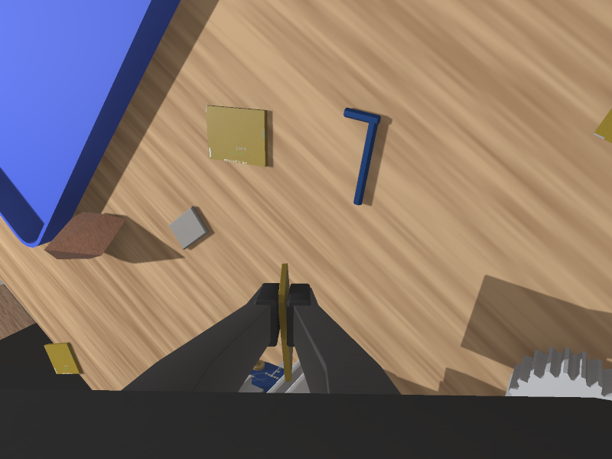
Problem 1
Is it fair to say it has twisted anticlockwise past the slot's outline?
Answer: Yes
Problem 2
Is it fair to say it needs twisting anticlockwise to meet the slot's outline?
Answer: No
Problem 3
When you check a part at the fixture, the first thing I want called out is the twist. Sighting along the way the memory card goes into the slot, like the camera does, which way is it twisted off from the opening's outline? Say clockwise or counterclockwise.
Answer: counterclockwise
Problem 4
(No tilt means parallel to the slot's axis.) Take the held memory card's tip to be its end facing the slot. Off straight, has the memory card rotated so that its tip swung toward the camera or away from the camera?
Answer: Away from the camera
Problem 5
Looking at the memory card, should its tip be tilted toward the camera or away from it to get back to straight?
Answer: toward
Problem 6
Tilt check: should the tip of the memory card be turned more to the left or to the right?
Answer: left
